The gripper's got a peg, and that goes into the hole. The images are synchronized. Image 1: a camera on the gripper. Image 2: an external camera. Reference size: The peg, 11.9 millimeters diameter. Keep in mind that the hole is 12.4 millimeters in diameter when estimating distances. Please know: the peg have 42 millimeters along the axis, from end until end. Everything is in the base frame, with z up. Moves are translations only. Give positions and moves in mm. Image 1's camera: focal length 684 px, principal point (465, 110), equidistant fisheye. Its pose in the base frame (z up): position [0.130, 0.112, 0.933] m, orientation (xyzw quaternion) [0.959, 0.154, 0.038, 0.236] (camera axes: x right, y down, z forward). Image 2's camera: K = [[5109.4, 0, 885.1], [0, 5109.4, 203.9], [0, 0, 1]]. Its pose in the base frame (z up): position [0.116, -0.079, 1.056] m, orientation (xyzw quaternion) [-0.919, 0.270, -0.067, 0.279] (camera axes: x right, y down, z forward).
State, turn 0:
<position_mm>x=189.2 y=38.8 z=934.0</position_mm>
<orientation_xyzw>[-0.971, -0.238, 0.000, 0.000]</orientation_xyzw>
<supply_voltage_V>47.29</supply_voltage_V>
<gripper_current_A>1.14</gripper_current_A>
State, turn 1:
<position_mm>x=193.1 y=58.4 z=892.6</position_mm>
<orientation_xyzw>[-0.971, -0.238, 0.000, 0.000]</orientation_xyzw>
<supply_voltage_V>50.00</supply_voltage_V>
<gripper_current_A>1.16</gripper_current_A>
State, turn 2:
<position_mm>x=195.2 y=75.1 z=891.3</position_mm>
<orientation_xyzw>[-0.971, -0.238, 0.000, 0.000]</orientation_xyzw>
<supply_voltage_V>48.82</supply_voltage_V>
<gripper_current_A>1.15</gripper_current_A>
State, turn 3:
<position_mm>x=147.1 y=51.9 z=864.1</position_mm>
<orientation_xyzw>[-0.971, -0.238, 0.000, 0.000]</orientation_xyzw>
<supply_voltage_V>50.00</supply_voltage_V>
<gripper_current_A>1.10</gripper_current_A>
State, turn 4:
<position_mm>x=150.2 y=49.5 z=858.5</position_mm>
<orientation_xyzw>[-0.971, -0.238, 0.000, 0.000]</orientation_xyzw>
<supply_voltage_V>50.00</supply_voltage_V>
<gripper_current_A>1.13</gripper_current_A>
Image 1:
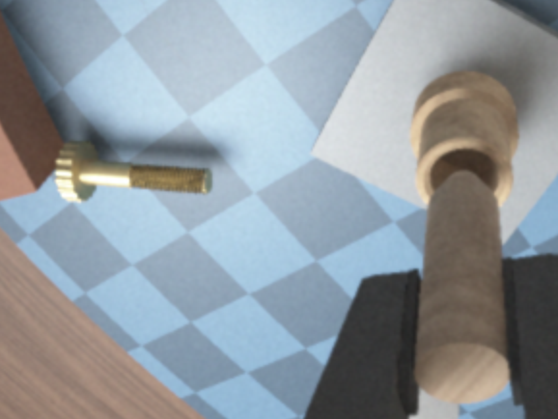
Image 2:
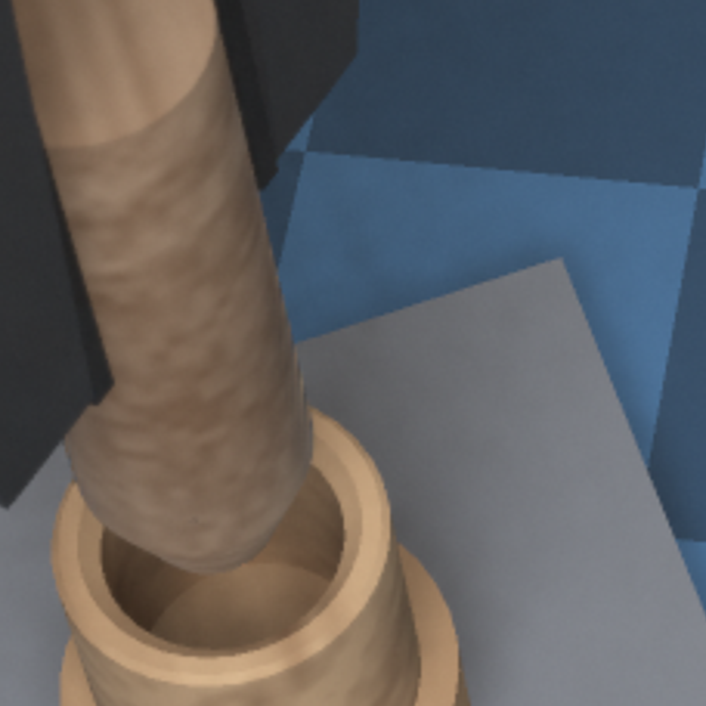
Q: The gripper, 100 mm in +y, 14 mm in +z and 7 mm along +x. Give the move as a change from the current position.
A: x=7.0 y=100.0 z=14.0

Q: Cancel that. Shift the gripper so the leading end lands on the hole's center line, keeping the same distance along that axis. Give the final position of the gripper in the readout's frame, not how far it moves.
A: x=150.4 y=49.5 z=858.5

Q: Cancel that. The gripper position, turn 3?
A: x=147.1 y=51.9 z=864.1
